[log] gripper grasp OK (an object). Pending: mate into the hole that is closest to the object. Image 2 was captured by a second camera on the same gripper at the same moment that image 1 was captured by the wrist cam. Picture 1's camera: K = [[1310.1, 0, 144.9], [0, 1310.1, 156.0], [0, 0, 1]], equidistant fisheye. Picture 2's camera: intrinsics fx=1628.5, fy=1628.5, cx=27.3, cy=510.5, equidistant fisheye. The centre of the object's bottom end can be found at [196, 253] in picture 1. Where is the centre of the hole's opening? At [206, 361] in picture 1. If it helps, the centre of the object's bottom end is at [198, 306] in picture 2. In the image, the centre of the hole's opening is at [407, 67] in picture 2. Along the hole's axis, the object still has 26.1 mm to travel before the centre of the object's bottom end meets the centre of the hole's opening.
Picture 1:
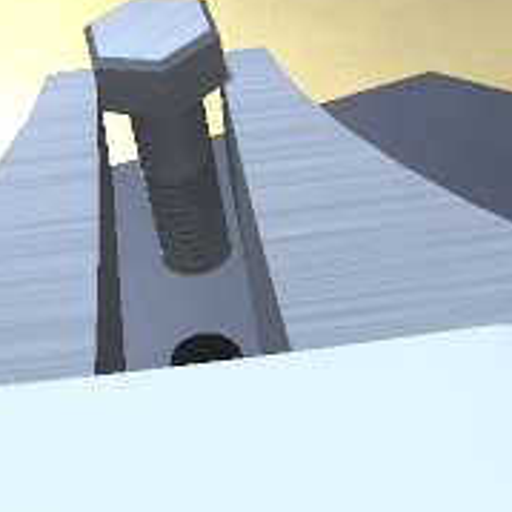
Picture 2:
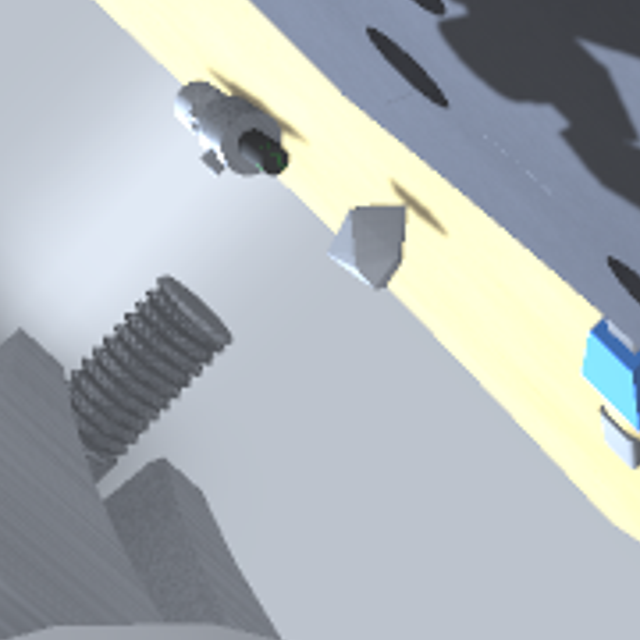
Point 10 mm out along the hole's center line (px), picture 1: [201, 313]
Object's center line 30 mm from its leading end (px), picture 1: [149, 27]
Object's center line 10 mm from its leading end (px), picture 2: [114, 396]
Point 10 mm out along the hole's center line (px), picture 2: [323, 152]
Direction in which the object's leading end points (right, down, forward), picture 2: [0.66, -0.69, -0.31]
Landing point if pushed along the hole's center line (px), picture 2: [427, 75]
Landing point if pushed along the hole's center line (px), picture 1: [211, 388]

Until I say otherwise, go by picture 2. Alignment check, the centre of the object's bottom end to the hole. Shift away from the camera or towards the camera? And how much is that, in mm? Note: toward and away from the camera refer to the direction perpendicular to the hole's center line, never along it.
Away, 4.0 mm

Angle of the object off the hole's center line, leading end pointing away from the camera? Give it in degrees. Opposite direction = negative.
-8

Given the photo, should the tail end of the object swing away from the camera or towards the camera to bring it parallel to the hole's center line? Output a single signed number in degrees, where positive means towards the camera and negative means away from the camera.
8

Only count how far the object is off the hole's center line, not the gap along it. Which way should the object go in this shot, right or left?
It should go left.

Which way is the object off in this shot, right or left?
It's off to the right.
